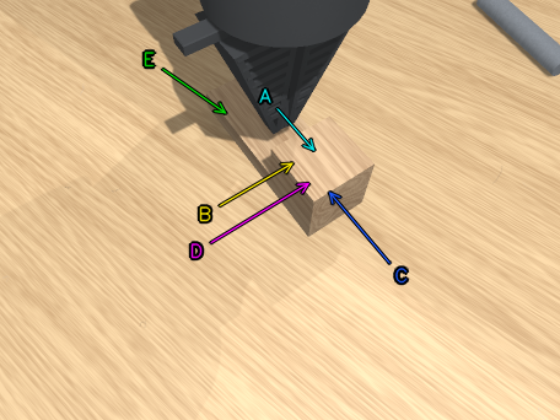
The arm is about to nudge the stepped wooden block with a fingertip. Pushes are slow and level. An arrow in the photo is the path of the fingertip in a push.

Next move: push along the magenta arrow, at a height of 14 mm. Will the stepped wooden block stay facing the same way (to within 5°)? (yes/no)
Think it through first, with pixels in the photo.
The push goes from (211, 242) to (308, 183).
In the photo, it goes mostly right.
The center of mass is at (293, 153).
The push's line passes below the center of mass.
Pushing right, below the center of mass, turns it counterclockwise.
Answer: no
